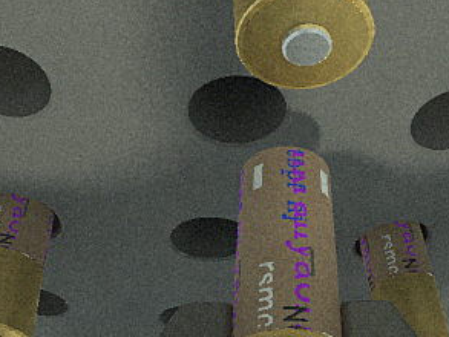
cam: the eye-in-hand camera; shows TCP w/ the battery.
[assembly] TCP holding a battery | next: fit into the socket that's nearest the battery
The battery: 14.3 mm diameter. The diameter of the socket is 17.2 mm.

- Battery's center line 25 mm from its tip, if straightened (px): [301, 308]
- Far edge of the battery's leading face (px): [286, 201]
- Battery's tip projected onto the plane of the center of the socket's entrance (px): [278, 120]
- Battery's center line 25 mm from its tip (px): [286, 304]
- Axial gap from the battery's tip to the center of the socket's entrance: 12.5 mm
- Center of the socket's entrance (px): [237, 113]
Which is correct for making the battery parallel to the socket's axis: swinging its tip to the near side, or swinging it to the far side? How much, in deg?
Near side, 3.5°
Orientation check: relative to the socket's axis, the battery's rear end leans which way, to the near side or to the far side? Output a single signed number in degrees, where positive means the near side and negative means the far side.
3.5
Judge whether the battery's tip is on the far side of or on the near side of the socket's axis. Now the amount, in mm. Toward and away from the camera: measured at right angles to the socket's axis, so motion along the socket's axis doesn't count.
Far side, 2.5 mm
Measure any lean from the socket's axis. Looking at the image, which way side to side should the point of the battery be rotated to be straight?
Left
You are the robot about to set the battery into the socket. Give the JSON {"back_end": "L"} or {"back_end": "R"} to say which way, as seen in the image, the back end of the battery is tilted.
{"back_end": "L"}
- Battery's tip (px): [285, 174]
